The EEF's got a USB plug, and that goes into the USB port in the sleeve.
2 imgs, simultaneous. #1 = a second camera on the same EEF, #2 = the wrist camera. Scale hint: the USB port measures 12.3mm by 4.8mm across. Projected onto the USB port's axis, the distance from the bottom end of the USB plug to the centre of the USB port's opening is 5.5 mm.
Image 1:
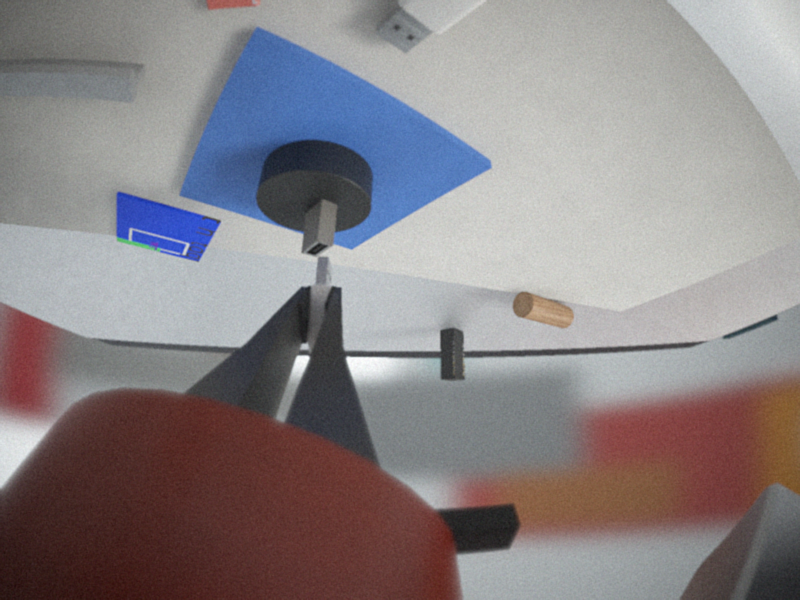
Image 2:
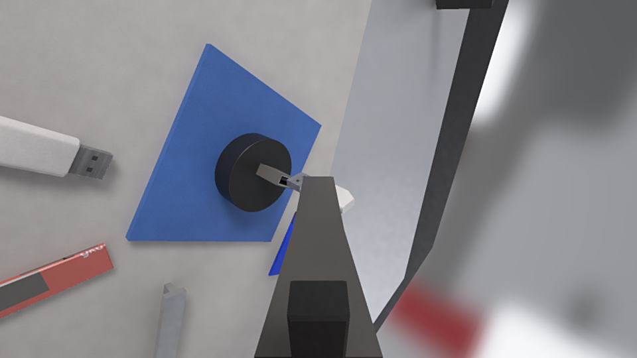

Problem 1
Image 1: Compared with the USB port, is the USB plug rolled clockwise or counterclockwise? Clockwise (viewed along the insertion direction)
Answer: counterclockwise
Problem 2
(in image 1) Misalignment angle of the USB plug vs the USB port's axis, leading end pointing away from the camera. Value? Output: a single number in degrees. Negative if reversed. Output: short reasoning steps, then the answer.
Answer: Leading end at [325, 262]
20 mm back along its center line: [321, 310]
If it were straight, that would be at [321, 310]
The difference has a component of 0.1 px closer to the camera
At about 0.73 px/mm, that's 0.1 / 0.73 = 0.1 mm
Its rear end leans asin(0.1 / 20) = 0° that way
So: 0
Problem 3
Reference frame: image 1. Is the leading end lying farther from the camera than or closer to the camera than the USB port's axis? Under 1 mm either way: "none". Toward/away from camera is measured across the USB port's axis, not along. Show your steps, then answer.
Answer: Image 1: leading end at [325, 262], USB port at [316, 249]
Image 2: leading end at [294, 178], USB port at [286, 181]
Let g be the gap along the axis, d the offset away from image 1's camera, and s the offset to the right in image 1
s ≈ 4.0 mm
In image 1 it looks 5.1 mm out along the axis: 0.9 g + 0.43 d - 0.01 s = 5.1
In image 2 it looks -3.6 mm across the axis (down is positive): -0.55 d - 0.84 s = -3.6
Solving: g = 5.5 mm, d = 0.4 mm
So: none
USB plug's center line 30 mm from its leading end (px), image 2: [334, 198]
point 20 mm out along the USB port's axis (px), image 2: [311, 194]
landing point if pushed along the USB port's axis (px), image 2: [287, 175]
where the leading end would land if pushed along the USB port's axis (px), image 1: [326, 250]
